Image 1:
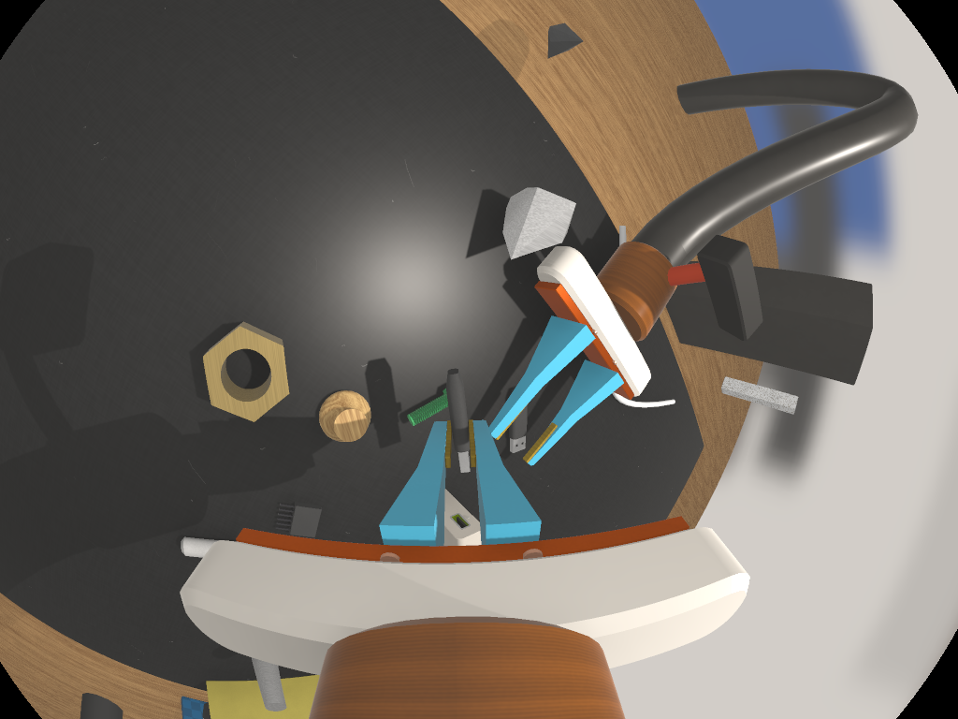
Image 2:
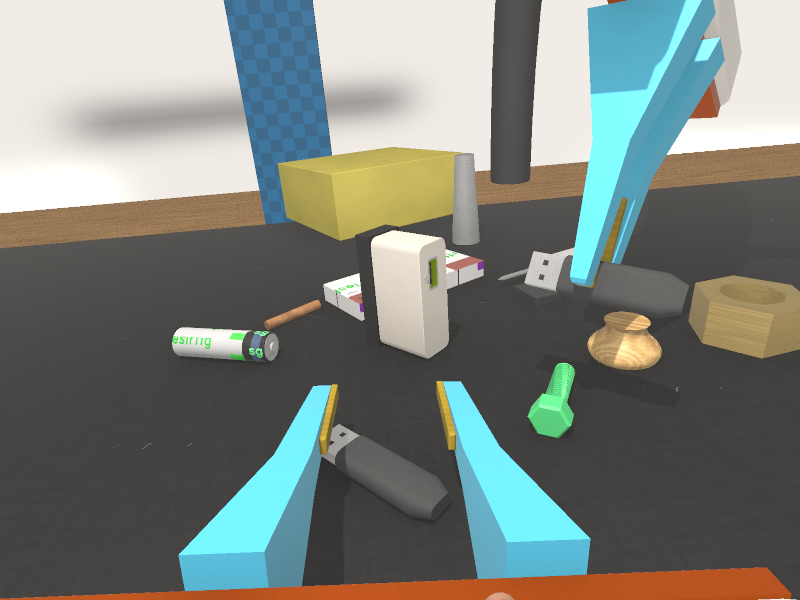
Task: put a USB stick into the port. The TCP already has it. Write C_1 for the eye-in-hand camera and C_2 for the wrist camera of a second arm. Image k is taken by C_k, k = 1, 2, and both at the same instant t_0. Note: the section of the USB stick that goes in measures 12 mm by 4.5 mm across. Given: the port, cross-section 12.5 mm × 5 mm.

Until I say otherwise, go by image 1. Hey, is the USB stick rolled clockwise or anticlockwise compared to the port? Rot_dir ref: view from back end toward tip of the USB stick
Clockwise
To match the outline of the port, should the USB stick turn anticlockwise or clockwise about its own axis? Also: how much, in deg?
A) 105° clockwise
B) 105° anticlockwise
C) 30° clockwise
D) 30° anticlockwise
D
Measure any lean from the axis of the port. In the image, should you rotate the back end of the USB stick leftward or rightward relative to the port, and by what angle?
Rightward, 3°
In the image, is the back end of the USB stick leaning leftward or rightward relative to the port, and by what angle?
Leftward, 3°
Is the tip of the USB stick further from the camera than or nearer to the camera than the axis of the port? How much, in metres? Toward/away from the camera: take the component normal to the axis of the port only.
0.0090 m nearer
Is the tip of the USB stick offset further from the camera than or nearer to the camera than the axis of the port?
Nearer
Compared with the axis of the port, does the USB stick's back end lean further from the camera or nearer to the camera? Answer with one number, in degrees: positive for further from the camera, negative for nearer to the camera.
1
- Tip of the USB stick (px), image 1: (465, 466)
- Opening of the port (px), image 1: (460, 521)
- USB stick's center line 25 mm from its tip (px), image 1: (459, 421)
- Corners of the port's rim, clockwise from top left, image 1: (451, 516), (458, 513), (469, 525), (461, 528)
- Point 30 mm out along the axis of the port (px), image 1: (456, 480)
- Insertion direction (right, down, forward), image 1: [0.05, 0.96, 0.27]
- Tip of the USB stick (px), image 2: (530, 268)
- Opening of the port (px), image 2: (433, 273)
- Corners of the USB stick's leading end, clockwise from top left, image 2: (533, 250), (537, 253), (528, 285), (523, 282)
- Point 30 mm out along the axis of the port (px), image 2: (494, 286)
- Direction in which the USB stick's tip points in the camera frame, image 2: [-0.78, -0.23, 0.58]
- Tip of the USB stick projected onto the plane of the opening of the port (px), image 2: (431, 250)
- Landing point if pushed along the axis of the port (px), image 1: (469, 530)
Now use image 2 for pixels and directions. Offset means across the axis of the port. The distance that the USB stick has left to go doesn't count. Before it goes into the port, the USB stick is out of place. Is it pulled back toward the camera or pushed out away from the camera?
Pulled back
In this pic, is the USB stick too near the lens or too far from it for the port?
Too near
